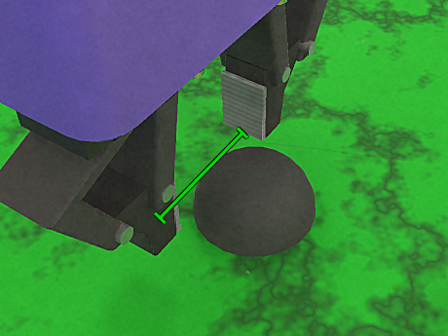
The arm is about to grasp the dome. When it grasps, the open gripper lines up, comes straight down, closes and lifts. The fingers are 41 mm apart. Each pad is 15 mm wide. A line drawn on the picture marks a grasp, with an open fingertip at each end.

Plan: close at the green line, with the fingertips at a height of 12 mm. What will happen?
It slips out of the fingers as they lift.
